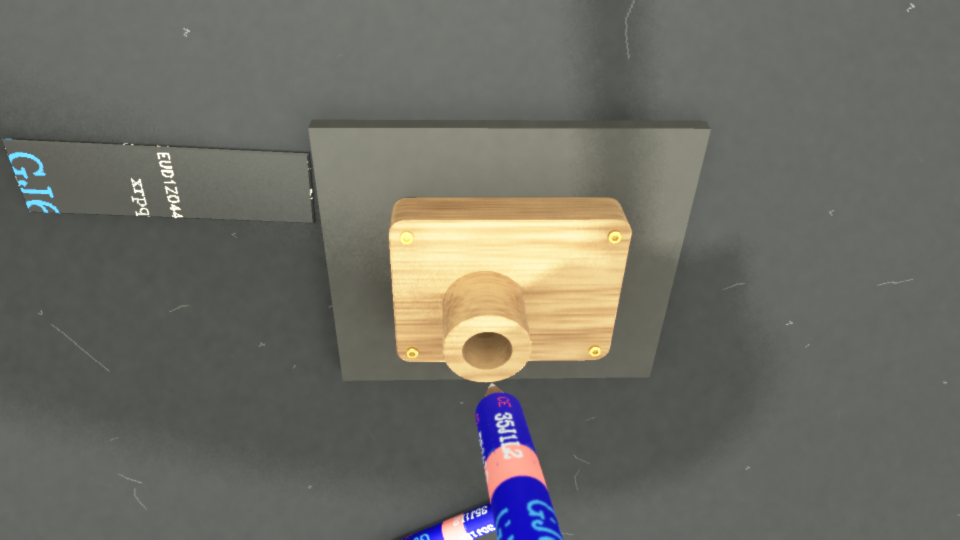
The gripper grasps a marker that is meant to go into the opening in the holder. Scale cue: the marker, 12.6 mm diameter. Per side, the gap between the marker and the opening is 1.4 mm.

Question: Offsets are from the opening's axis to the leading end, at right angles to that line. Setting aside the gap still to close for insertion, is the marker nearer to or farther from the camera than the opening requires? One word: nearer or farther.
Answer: farther
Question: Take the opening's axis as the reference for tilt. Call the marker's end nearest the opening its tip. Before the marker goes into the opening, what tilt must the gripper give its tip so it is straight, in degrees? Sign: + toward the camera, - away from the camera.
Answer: +17°
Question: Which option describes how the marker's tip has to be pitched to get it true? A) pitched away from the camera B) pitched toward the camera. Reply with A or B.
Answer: B
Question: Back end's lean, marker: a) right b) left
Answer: a
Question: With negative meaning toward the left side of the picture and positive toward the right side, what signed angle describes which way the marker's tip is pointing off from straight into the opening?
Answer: -4°
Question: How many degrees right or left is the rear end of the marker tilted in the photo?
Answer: 4° right.
